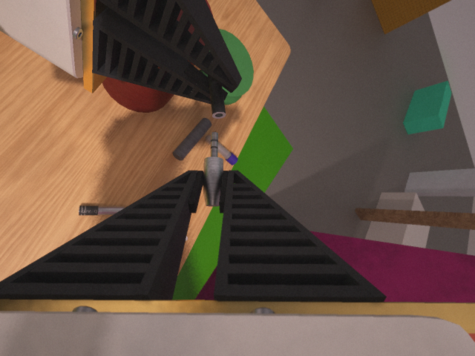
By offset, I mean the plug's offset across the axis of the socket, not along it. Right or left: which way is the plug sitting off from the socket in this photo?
left

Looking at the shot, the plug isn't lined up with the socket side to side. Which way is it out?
Left

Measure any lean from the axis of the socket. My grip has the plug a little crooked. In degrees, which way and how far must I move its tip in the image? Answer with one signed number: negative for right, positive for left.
8°

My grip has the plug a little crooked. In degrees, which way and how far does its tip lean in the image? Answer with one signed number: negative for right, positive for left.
-8°

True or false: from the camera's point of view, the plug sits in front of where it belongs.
False

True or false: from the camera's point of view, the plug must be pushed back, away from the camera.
False

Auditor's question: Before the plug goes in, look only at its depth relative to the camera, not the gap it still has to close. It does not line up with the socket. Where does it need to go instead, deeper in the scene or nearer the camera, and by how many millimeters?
Nearer the camera, 2.1 mm

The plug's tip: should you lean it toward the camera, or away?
toward

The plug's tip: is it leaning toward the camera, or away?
away
